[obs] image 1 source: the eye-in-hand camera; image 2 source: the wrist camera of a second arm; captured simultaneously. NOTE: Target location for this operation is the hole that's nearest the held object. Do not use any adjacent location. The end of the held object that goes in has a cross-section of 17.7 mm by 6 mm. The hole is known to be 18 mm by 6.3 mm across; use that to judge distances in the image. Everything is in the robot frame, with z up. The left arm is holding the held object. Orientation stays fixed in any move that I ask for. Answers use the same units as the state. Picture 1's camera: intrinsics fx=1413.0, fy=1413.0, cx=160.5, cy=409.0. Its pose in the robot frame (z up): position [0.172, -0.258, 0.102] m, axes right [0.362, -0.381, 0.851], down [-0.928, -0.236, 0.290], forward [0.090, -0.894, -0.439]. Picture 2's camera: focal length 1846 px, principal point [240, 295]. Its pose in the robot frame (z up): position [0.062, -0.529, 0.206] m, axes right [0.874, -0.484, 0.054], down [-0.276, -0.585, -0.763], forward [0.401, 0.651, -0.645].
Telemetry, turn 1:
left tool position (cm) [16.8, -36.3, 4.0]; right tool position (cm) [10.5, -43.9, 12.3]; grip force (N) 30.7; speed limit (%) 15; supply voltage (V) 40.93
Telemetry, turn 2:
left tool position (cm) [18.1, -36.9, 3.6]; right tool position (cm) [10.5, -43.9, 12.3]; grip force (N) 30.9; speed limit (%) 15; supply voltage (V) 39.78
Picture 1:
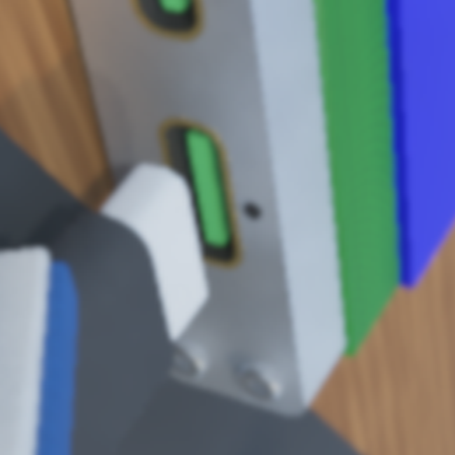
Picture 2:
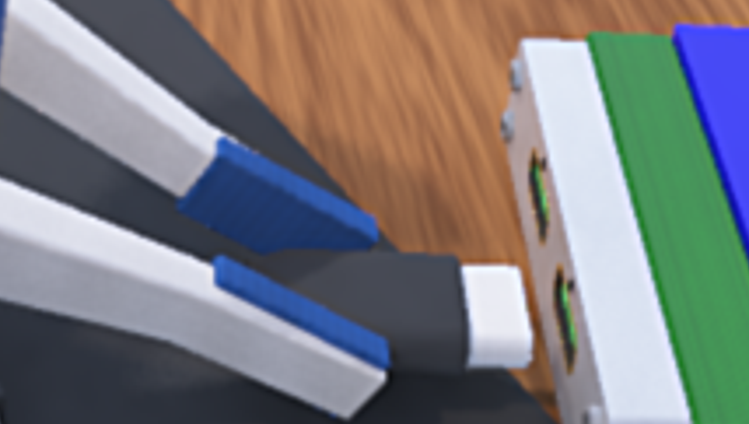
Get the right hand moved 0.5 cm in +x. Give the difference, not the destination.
[0.5, 0.0, 0.0]
